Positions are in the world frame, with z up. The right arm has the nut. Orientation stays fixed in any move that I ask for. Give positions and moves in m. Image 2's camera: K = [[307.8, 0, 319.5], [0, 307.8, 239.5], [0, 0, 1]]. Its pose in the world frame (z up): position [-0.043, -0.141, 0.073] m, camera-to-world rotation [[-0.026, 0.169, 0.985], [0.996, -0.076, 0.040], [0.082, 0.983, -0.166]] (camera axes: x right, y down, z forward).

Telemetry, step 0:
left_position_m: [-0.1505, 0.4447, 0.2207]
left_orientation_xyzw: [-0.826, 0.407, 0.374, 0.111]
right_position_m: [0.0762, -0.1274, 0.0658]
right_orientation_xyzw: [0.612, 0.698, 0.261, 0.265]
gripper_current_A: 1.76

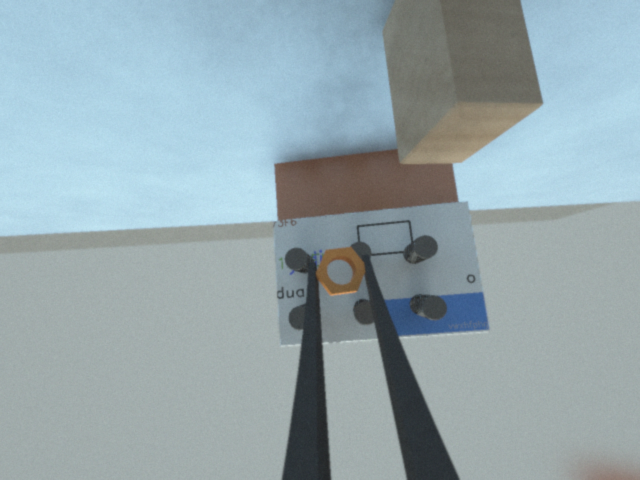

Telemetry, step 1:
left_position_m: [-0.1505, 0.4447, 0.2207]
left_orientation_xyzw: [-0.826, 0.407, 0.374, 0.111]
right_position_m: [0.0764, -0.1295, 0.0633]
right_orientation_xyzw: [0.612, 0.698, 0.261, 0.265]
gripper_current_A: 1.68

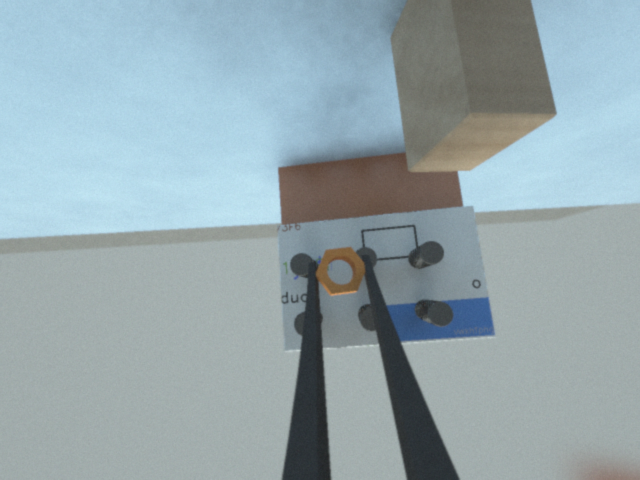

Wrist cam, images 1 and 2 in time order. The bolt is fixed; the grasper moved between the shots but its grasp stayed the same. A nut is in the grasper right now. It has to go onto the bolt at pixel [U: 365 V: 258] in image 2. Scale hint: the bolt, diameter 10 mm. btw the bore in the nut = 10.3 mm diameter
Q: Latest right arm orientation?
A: [0.612, 0.698, 0.261, 0.265]
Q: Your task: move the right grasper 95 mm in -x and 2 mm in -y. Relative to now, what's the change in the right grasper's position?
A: [-0.0950, -0.0020, 0.0000]
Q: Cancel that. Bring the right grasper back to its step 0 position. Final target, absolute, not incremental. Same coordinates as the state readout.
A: [0.0762, -0.1274, 0.0658]
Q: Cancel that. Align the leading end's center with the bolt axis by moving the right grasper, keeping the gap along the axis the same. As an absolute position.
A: [0.0750, -0.1185, 0.0578]
